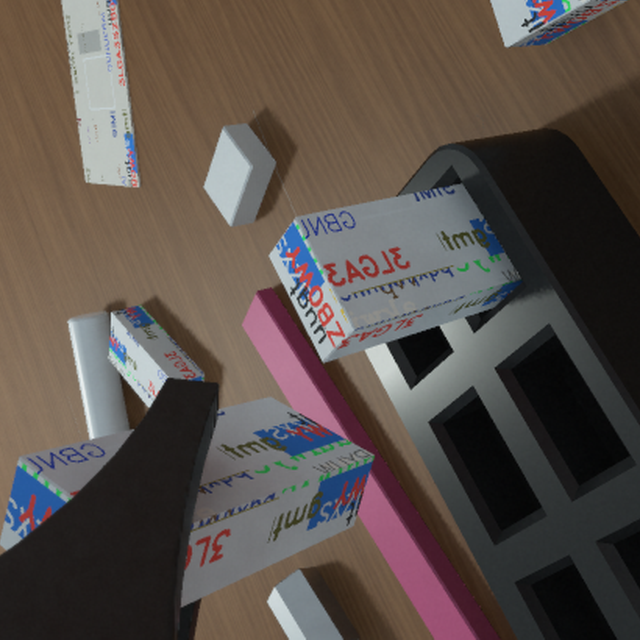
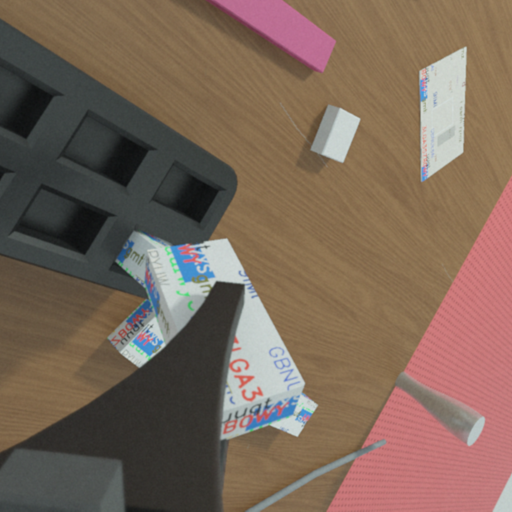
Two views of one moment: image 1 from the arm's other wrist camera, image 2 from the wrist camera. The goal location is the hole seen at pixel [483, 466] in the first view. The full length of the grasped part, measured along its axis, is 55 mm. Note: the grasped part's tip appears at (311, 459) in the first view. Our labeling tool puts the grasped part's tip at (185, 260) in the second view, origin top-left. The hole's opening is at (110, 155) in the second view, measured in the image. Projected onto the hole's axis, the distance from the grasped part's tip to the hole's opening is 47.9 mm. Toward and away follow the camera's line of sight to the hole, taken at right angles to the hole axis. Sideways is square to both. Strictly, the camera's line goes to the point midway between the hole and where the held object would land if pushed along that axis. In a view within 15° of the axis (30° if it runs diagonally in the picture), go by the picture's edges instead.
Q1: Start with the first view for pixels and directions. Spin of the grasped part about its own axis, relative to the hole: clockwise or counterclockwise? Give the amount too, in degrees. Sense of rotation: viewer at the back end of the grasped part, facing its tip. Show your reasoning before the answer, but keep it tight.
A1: Across its tip, its midline runs from (302, 493) to (321, 424)
Matched to the hole, that would run from (287, 476) to (337, 441)
So it's rolled about 36° counterclockwise
Answer: counterclockwise, 36°
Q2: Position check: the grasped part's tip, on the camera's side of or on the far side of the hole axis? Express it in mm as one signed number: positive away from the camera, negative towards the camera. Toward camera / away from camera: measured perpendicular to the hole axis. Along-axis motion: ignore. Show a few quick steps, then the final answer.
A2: The first view: tip at (311, 459), hole at (483, 466)
The second view: tip at (185, 260), hole at (110, 155)
Let g be the gap along the axis, d the offset away from the first view's camera, and s the offset downward in the first view
s ≈ -14.3 mm
In the first view it looks 27.3 mm out along the axis: 0.76 g + 0.64 d + 0.03 s = 27.3
In the second view it looks 15.0 mm across the axis (down is positive): -1.0 d - 0.08 s = 15.0
Solving: g = 48.2 mm, d = -13.9 mm
Answer: -13.9
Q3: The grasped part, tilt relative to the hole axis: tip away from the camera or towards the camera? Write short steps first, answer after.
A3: If it were straight, the grasped part would be seen about 59° from end-on
It's seen about 39° from end-on
Its back end leans 59 - 39 = 20° towards the camera, so its tip points away from the camera
Answer: away
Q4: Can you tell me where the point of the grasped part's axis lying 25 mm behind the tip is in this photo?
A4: (216, 491)
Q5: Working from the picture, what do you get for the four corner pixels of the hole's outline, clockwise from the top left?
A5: (436, 426), (472, 397), (536, 510), (495, 534)
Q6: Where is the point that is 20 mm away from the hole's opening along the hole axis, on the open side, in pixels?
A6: (416, 498)
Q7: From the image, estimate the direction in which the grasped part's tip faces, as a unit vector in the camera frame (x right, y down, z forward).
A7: [0.56, 0.01, 0.83]
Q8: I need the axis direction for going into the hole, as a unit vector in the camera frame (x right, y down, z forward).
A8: [0.77, -0.16, 0.61]
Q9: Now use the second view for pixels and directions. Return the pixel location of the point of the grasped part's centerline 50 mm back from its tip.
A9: (246, 398)
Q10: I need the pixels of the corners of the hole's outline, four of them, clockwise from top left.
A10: (90, 116), (151, 152), (128, 189), (64, 158)
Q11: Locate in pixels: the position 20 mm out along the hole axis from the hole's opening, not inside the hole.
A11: (138, 172)
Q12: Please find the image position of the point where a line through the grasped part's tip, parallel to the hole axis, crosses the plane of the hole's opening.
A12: (115, 207)
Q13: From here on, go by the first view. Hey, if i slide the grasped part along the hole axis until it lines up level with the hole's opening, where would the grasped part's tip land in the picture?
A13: (495, 385)
